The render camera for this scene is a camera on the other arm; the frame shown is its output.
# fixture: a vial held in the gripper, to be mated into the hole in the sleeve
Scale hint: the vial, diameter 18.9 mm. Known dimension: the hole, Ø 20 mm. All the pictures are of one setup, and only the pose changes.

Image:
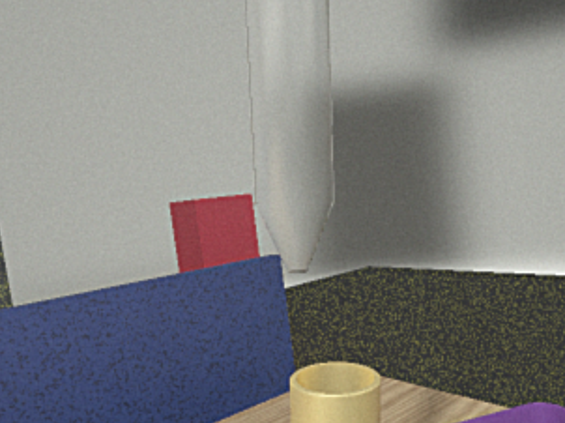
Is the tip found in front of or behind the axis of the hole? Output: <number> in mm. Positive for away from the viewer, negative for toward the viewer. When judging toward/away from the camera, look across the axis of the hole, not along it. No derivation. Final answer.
-1

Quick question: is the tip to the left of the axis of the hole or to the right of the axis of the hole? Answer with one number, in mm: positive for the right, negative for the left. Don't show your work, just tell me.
-9

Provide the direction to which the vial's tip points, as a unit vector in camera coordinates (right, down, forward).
[0.02, 0.98, 0.18]

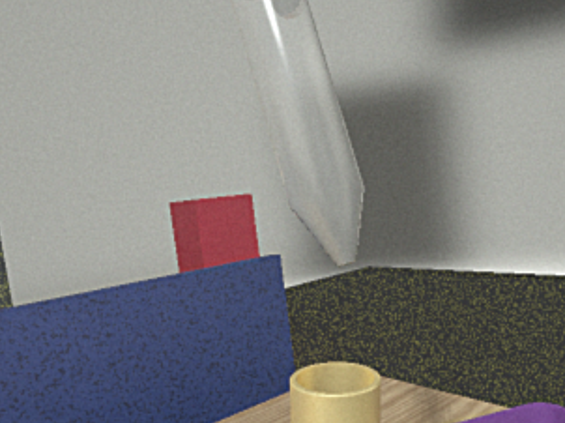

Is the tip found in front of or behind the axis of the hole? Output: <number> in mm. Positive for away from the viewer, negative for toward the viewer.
-1

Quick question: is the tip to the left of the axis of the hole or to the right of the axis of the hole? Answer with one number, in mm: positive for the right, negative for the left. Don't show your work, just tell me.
3

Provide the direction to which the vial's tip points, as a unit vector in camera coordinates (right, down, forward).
[0.28, 0.96, -0.08]

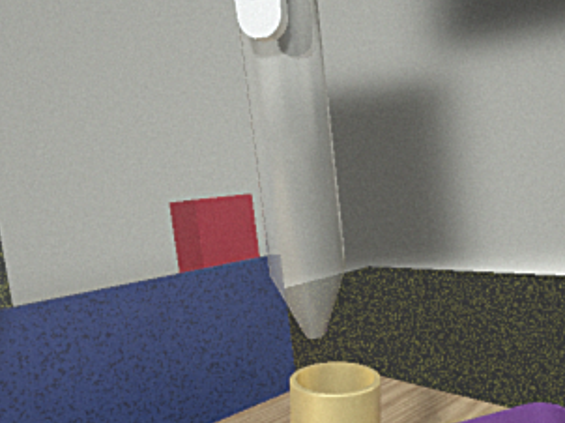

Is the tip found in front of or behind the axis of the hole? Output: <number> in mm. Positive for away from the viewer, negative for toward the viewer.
1

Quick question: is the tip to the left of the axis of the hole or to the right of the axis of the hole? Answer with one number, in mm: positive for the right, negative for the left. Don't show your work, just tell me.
-5

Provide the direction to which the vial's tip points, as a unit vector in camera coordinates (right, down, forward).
[0.10, 0.98, 0.15]
